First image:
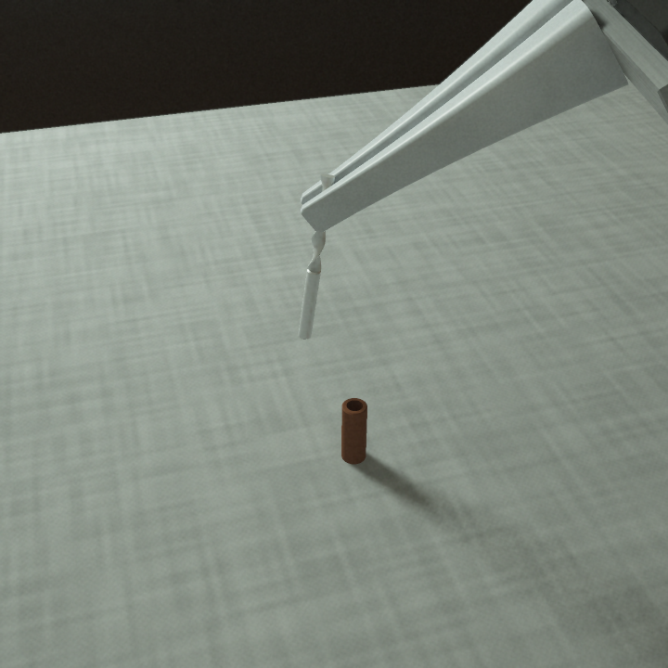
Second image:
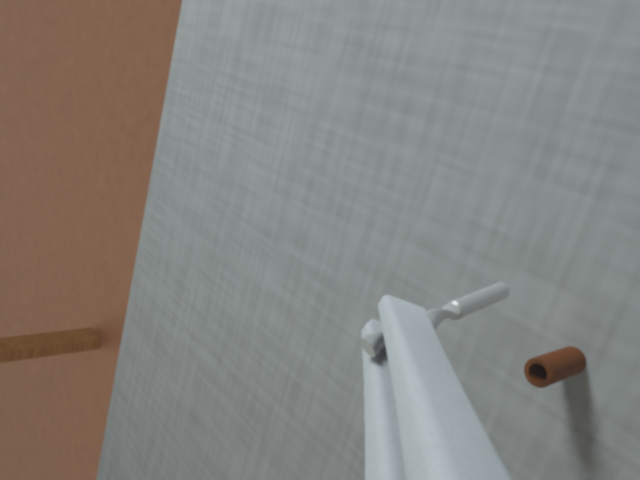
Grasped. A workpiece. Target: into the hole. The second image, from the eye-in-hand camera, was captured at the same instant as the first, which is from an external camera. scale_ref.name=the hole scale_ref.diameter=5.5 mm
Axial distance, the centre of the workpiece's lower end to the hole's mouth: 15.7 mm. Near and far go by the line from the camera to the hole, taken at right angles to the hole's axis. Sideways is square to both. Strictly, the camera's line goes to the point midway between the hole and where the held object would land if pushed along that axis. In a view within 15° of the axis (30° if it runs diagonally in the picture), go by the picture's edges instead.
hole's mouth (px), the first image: (354, 405)
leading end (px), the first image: (304, 336)
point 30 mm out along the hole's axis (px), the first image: (356, 334)
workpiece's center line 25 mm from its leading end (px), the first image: (313, 276)
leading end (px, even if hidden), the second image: (502, 290)
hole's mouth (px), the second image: (537, 372)
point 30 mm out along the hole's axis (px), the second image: (481, 393)
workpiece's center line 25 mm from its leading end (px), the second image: (458, 308)
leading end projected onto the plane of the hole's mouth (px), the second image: (529, 286)
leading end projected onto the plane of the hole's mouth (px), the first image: (305, 371)
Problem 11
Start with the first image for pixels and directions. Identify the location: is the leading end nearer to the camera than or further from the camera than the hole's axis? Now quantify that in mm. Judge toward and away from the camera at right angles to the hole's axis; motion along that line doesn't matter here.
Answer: 17.9 mm further
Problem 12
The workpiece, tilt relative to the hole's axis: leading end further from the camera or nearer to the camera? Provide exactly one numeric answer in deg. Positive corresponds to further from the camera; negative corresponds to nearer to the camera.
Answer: +1.2
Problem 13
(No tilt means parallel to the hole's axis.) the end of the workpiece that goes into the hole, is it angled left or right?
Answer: left
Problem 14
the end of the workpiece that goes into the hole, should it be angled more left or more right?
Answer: right
